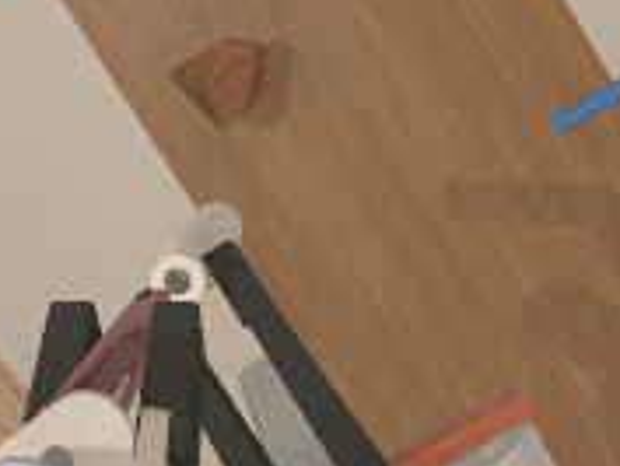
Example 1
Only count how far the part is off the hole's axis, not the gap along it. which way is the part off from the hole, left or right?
left
